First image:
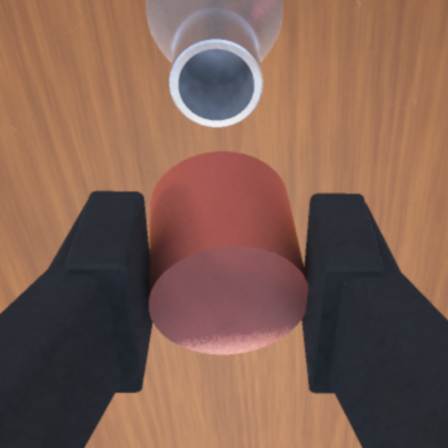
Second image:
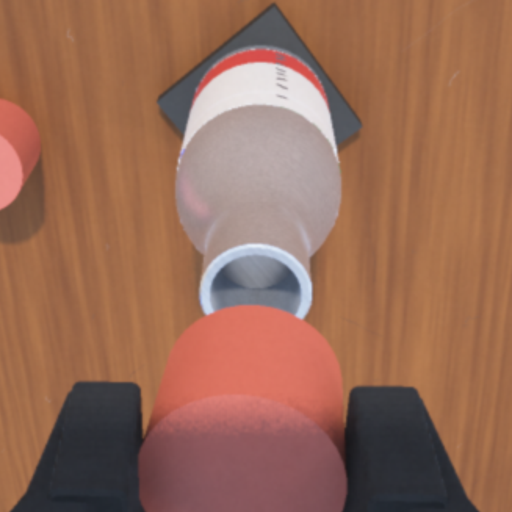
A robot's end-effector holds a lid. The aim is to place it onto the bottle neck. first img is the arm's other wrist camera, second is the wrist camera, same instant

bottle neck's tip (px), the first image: [216, 86]
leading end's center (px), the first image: [219, 207]
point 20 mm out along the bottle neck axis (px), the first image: [217, 134]
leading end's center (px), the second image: [252, 384]
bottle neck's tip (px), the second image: [255, 296]
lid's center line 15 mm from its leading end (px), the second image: [244, 447]
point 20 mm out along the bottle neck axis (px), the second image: [253, 360]
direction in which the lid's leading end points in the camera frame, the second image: [0.11, -0.47, 0.87]
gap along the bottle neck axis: 34.6 mm
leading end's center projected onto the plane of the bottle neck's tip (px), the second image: [255, 265]
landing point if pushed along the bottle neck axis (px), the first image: [217, 112]
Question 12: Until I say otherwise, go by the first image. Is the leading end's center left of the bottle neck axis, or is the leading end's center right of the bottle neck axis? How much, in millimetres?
0.2 mm right
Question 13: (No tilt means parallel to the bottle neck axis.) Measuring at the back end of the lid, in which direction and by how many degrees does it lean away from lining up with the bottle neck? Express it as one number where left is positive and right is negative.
-3°
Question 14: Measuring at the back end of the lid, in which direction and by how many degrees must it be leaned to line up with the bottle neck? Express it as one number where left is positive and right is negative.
+3°
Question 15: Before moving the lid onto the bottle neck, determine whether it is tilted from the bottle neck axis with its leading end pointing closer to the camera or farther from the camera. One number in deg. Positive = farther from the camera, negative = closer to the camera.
-4
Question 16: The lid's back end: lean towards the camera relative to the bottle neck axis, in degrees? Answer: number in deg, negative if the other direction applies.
-4
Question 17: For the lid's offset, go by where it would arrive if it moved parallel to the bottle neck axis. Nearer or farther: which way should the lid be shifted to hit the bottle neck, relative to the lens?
Nearer
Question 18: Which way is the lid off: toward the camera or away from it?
Away from the camera, 5.9 mm.
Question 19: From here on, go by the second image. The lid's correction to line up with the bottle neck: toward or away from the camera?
Away
